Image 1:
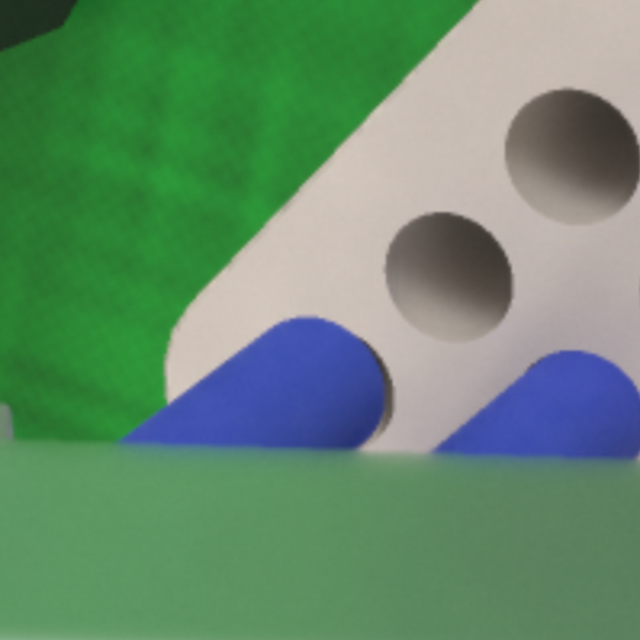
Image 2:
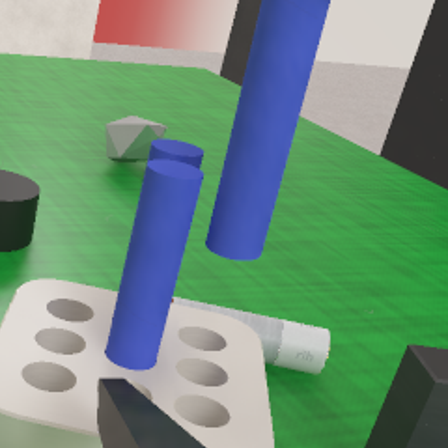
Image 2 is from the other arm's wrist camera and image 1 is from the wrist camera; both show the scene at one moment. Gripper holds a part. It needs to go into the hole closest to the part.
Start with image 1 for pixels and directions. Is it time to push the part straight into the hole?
No. Tilt the part's tail end 3° left, pivoting on its tip. Shift the part 1.1 mm left. Then slide it straight in.
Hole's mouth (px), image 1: (448, 277)
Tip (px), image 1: (314, 387)
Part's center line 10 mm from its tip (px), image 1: (262, 430)
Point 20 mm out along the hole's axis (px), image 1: (346, 350)
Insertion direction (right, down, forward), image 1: [0.55, -0.24, 0.80]
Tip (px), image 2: (233, 248)
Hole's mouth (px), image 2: (201, 371)
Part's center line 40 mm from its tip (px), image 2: (288, 30)
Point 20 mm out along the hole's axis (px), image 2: (226, 285)
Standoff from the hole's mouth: 28.1 mm
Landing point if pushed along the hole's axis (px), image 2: (197, 372)
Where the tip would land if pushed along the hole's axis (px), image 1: (460, 281)
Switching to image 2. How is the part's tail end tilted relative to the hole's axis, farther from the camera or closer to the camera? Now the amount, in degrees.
Closer, 3°
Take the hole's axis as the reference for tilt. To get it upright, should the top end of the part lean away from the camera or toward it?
away
